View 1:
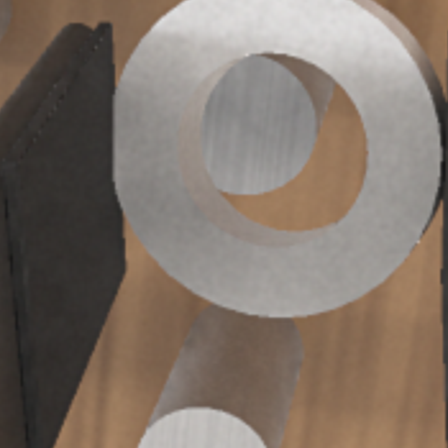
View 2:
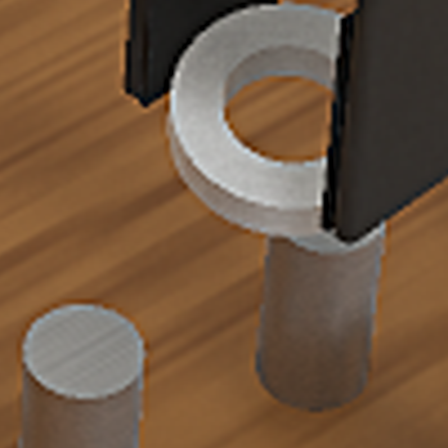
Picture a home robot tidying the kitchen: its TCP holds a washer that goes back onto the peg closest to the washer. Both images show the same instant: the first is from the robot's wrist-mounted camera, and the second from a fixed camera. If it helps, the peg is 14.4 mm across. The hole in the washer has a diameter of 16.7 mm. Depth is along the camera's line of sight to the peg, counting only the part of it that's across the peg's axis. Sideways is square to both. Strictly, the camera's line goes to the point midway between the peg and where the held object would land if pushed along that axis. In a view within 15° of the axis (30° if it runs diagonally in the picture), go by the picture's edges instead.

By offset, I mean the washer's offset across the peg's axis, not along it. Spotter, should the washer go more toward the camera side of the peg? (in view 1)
No

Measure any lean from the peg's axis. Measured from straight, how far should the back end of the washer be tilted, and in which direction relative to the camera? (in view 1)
5°, away from the camera

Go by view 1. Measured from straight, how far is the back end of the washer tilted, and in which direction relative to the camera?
5°, toward the camera

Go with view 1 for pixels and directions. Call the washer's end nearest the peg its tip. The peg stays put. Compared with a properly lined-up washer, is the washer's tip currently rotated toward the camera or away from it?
The tip is rotated 5° away from the camera.

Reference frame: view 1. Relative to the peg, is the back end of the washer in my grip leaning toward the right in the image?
No

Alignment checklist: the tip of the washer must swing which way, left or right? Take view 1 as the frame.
left

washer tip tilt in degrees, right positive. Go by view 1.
11

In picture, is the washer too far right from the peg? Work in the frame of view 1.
Yes

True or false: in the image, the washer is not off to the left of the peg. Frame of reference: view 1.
True
